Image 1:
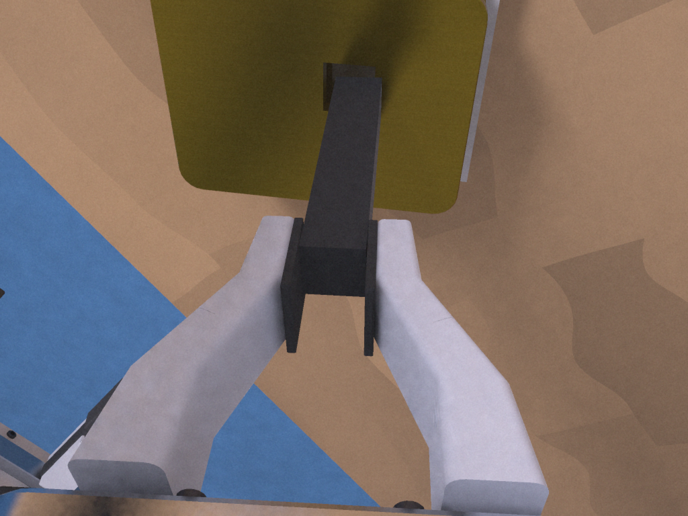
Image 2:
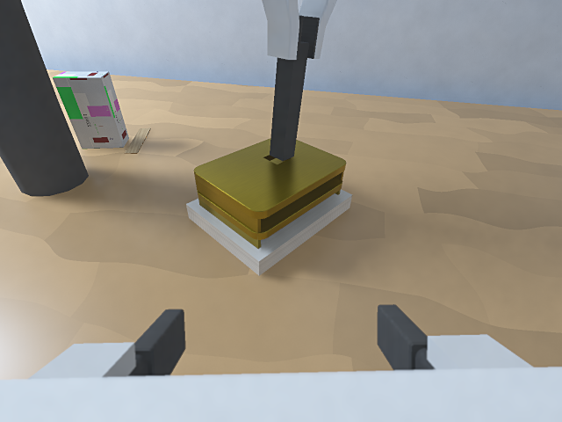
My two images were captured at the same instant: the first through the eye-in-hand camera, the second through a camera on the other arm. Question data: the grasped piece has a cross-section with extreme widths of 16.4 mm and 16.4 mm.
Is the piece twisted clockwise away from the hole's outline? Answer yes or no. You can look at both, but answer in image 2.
No
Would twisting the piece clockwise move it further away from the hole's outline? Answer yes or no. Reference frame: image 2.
No
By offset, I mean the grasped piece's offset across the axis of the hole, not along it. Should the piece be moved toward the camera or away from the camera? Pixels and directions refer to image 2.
toward the camera
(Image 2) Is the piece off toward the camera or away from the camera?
away from the camera
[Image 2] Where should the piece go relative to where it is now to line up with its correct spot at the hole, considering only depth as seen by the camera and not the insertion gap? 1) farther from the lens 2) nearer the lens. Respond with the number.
2
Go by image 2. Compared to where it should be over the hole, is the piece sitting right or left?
right
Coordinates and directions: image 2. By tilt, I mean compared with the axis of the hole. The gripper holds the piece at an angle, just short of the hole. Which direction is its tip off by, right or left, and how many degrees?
Left, 4 degrees
